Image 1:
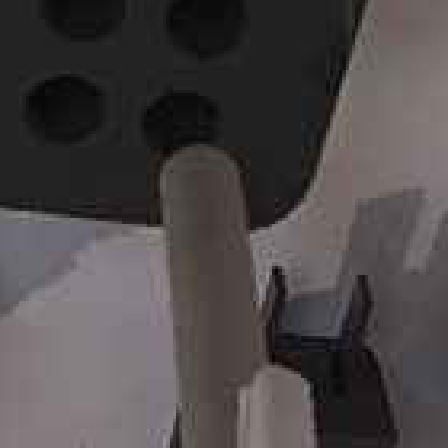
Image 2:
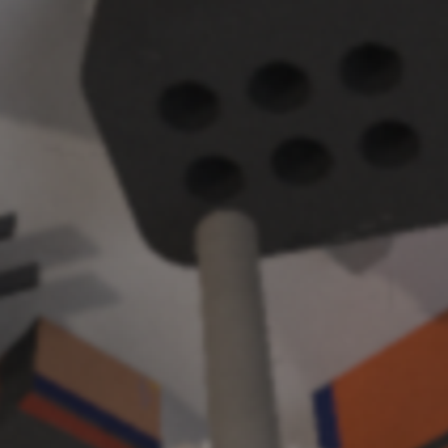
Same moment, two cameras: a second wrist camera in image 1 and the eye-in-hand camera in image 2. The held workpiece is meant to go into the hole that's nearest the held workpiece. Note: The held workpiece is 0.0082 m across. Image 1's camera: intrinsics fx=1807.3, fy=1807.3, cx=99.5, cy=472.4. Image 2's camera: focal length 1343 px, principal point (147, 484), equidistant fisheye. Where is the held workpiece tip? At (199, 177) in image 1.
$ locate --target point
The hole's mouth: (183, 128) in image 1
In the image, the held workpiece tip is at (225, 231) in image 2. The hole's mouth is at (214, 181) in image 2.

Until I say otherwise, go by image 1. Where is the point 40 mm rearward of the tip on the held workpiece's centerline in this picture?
(227, 411)

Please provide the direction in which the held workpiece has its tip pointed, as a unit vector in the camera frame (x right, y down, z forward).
[-0.02, -0.63, 0.77]

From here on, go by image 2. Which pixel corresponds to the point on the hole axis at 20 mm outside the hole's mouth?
(209, 268)

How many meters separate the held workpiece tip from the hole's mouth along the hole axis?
0.0116 m

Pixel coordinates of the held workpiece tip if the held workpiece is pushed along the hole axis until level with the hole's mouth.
(227, 182)

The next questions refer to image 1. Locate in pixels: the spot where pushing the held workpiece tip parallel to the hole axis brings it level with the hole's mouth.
(192, 114)

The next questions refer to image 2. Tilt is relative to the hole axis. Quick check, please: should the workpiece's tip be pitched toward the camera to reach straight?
Yes

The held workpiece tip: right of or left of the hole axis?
Right

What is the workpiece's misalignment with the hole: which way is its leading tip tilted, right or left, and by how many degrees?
Left, 4.5 degrees

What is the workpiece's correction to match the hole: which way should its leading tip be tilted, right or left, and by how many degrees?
Right, 4.5 degrees
